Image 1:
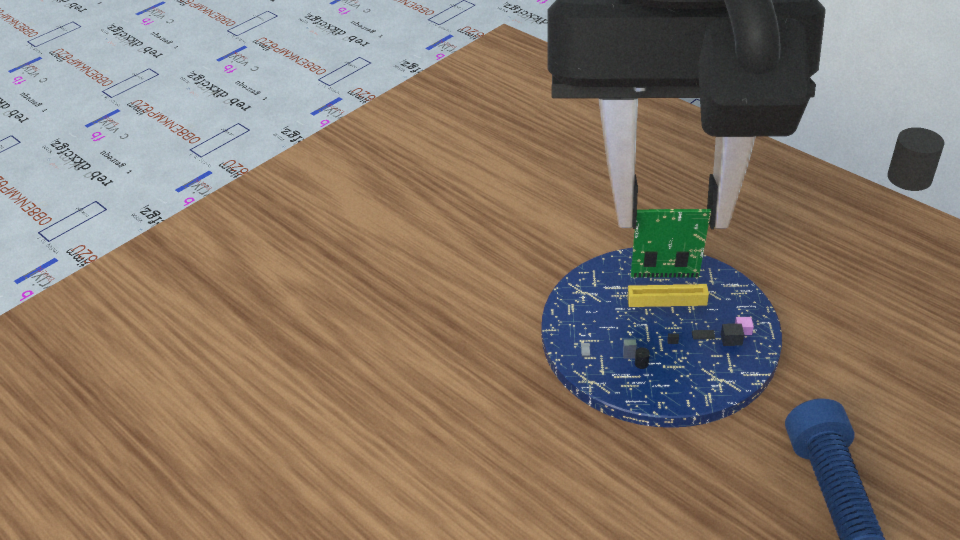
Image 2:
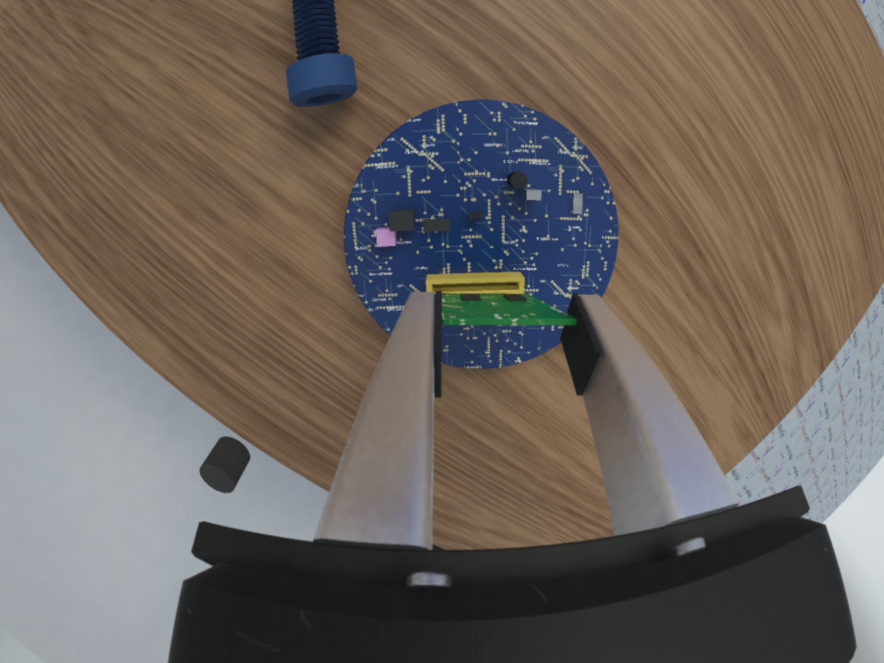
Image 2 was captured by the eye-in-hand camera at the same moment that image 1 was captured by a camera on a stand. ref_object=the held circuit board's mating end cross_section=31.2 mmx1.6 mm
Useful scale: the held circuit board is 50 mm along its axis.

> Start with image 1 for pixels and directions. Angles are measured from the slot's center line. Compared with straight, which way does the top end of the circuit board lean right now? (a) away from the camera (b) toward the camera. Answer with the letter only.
b

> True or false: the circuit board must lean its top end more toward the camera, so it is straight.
False

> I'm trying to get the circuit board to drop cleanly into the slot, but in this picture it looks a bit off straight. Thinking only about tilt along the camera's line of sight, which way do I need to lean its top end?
Away from the camera

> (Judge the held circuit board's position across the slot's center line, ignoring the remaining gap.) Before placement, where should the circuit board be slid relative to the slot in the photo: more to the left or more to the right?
It should be slid more to the right.

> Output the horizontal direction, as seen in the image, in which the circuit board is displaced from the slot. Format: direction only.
left

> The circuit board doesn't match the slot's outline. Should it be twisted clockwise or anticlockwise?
anticlockwise

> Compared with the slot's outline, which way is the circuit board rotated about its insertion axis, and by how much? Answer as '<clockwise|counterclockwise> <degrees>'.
clockwise 2

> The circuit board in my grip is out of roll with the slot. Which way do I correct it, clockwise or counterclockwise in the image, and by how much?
Counterclockwise, by 2°.
